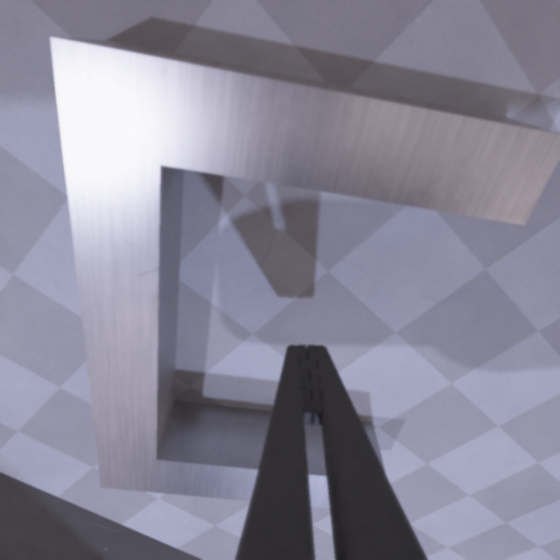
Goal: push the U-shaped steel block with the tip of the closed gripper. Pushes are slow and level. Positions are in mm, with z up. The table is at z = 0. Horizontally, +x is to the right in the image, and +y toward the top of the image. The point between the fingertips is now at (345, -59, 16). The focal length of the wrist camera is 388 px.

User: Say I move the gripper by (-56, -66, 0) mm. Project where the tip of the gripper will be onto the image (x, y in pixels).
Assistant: (158, 478)

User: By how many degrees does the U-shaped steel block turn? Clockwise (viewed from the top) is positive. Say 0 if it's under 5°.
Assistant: 7
